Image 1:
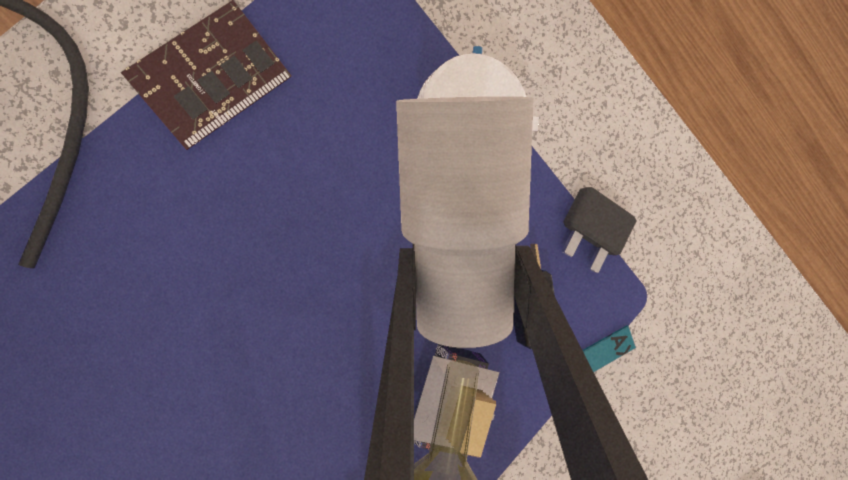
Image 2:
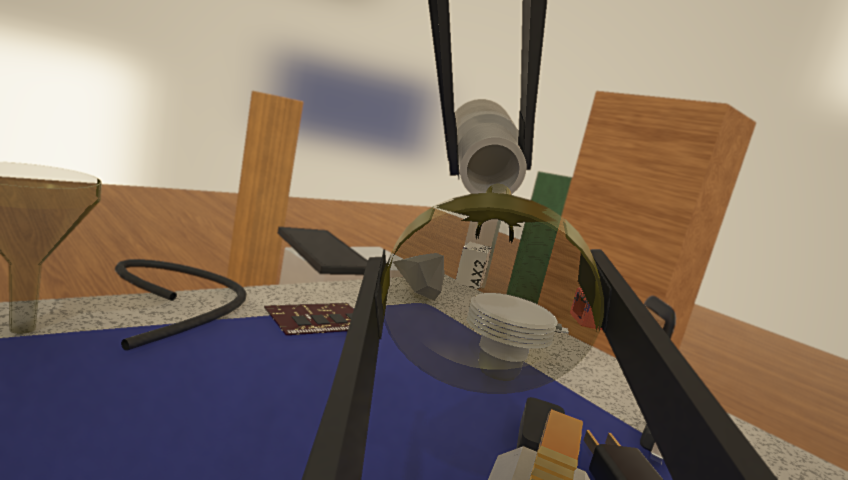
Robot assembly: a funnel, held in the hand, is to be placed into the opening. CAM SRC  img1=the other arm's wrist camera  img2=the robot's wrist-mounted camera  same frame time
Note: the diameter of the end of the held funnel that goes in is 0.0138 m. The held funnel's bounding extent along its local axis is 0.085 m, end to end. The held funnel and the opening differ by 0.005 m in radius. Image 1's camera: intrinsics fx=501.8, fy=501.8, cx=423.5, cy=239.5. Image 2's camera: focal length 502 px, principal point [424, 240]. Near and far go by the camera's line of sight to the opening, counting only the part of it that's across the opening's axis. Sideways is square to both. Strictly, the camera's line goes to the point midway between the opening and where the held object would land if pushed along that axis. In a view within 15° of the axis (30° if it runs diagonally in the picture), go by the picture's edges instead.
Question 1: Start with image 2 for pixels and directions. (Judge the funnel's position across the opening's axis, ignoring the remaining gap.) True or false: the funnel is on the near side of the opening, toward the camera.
False
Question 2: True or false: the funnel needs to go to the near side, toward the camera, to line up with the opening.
True
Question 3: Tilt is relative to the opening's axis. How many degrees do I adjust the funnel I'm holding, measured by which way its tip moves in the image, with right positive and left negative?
-8°
